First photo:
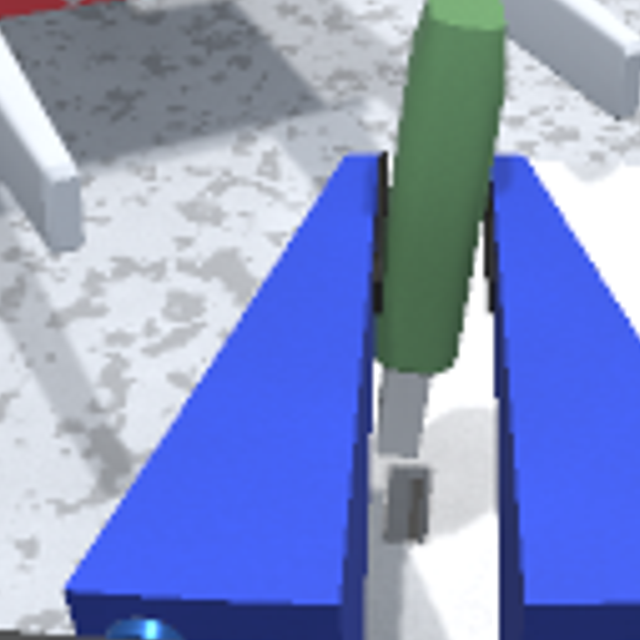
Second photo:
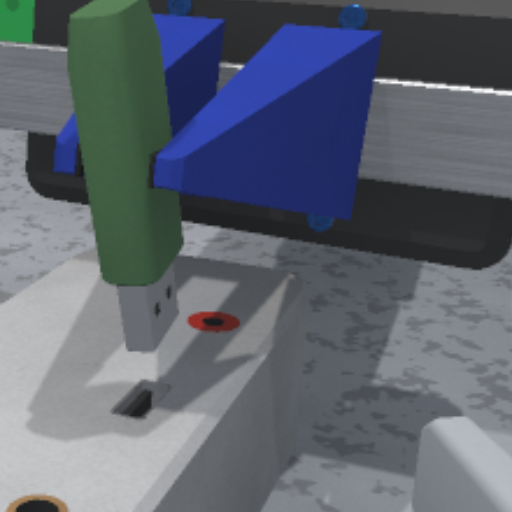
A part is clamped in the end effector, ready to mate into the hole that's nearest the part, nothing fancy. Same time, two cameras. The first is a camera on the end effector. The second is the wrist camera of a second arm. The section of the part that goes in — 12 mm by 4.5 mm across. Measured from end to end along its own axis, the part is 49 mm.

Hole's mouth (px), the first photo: (407, 503)
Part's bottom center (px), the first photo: (396, 426)
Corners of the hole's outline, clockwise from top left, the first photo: (390, 465), (431, 467), (426, 543), (383, 540)
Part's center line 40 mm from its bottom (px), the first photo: (452, 95)
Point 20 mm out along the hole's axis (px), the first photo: (415, 376)
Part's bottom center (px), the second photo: (153, 332)
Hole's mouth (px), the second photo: (142, 399)
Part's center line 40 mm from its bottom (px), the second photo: (118, 76)
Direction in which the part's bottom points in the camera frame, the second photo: [0.17, 0.87, 0.46]
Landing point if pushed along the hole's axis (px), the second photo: (151, 402)
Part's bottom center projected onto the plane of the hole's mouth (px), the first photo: (392, 500)

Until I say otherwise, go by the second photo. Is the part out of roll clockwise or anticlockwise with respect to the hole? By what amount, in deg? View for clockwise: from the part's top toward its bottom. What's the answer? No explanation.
Anticlockwise, 2 degrees

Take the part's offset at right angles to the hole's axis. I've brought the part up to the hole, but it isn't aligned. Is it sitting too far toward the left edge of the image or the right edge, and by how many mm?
The right edge, 1.5 mm

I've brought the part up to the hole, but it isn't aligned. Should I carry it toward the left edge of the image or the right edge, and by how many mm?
The left edge, 1.5 mm

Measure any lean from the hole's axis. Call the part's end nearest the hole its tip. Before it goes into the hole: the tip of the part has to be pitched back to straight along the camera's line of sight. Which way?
Toward the lens

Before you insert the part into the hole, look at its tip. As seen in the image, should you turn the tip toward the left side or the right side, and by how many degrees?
The left side, 8 degrees

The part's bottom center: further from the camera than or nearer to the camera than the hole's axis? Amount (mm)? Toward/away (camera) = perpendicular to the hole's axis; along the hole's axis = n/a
Nearer, 0.9 mm

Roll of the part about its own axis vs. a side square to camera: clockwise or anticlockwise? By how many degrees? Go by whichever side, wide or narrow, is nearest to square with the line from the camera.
Clockwise, 24 degrees

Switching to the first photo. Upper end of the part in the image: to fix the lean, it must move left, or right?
left

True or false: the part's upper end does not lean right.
false

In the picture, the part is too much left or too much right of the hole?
Too much left
